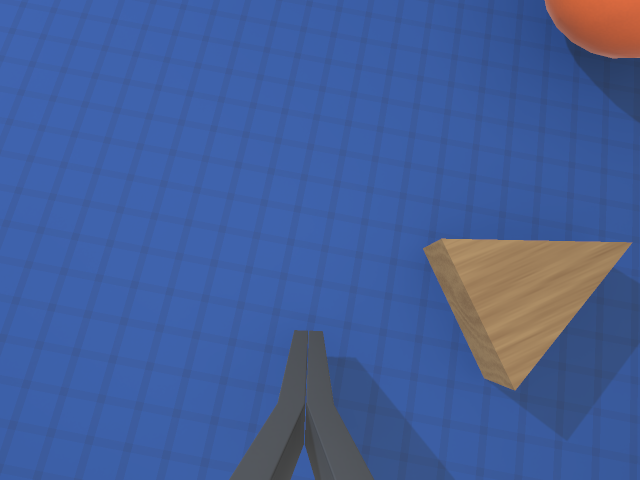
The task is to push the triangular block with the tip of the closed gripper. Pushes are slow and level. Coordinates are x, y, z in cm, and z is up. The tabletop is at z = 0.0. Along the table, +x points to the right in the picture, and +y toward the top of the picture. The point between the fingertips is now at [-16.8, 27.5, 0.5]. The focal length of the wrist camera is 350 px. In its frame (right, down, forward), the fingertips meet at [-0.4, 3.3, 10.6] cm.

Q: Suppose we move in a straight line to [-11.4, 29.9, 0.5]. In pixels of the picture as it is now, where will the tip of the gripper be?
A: [476, 270]

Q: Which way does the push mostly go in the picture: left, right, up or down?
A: right

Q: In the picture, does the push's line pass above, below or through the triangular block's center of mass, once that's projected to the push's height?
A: Above it

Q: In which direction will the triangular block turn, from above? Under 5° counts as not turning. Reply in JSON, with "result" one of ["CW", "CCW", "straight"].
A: {"result": "CW"}

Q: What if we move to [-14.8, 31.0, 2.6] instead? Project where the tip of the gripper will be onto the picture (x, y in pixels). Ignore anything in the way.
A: [383, 219]

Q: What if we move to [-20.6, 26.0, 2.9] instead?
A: [137, 429]
